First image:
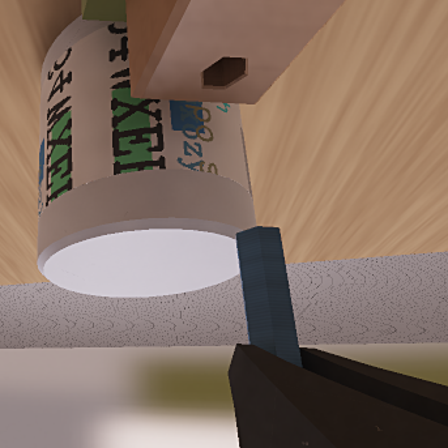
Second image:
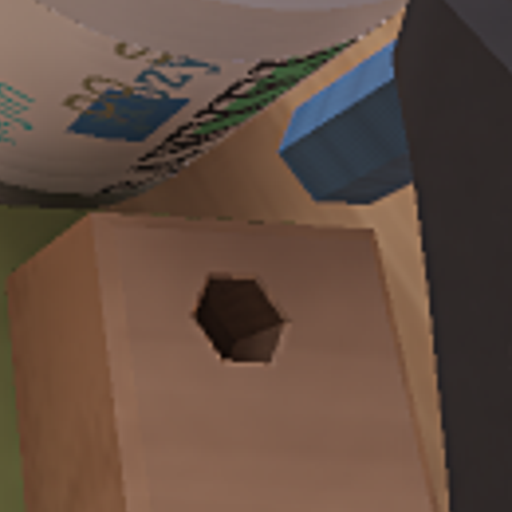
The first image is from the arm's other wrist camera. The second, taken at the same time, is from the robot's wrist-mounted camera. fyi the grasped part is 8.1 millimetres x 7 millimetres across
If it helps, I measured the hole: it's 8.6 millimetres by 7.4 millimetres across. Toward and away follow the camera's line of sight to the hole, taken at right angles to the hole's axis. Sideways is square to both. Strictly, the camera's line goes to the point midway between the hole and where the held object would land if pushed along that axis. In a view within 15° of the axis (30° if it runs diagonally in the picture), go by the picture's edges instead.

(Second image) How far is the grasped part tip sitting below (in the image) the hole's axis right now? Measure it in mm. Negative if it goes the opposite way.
-7.7
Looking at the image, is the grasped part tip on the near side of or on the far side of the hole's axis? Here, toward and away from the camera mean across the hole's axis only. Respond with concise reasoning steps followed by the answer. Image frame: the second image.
The second image: leading end at [330, 157], hole at [241, 318]
The first image: leading end at [256, 233], hole at [224, 73]
Let g be the gap along the axis, d the offset away from the second image's camera, and s the offset downward in the second image
s ≈ -7.7 mm
In the second image it looks 11.5 mm out along the axis: 0.44 g + 0.9 d + 0.06 s = 11.5
In the first image it looks 29.9 mm out along the axis: 0.77 g - 0.08 d - 0.64 s = 29.9
Solving: g = 32.2 mm, d = -2.4 mm
Final answer: near side
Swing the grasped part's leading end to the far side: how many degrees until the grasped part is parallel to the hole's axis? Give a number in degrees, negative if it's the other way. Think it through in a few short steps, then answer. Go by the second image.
If it were straight, the grasped part would be seen about 32° from end-on
It's seen about 32° from end-on
Its rear end leans 32 - 32 = 0°
Final answer: 0
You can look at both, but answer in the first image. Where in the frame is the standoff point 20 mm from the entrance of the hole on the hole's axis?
[235, 159]
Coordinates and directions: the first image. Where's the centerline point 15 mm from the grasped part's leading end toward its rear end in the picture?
[267, 309]
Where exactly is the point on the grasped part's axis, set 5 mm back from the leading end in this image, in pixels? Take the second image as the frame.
[363, 137]
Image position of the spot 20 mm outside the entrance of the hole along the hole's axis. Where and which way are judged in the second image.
[344, 275]
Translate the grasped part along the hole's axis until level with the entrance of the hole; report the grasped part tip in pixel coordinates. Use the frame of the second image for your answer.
[169, 252]
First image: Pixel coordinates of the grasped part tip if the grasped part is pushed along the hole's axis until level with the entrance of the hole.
[236, 96]
